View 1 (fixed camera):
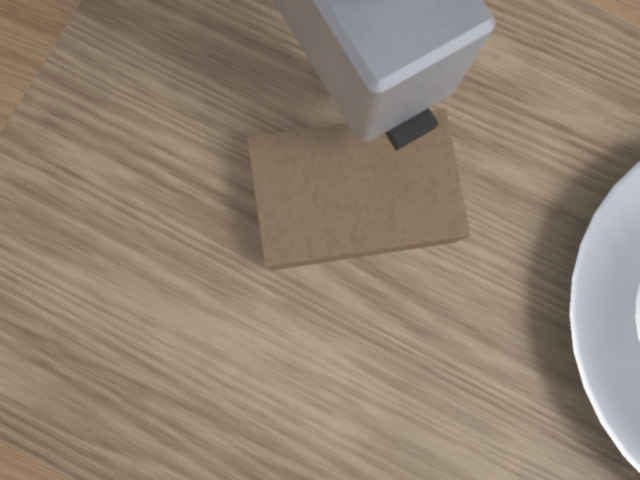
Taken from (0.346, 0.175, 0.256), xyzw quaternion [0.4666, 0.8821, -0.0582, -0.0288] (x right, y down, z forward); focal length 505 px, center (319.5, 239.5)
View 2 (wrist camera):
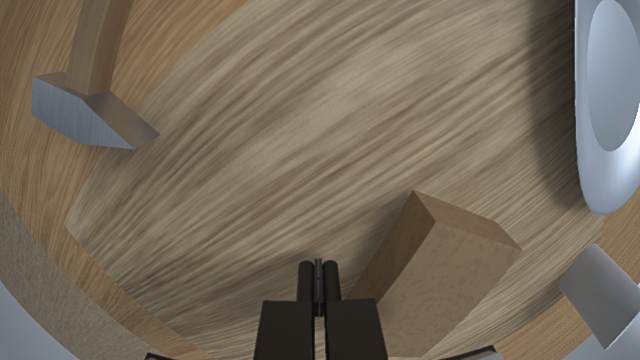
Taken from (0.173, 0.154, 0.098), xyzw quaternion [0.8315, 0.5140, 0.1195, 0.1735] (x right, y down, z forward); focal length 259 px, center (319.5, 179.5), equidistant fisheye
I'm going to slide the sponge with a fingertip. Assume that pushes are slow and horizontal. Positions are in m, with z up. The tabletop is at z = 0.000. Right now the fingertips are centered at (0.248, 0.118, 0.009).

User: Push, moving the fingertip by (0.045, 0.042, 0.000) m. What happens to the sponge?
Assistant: It slides along with almost no turn.
